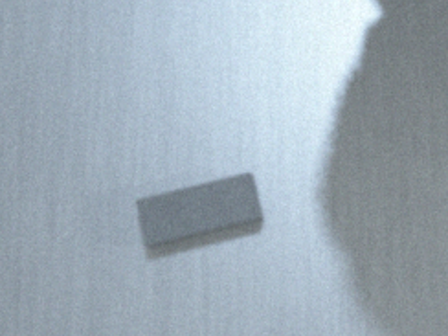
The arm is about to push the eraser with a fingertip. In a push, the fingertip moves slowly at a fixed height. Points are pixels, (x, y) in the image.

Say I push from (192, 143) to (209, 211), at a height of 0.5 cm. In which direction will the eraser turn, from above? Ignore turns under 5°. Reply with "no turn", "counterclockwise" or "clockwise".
clockwise
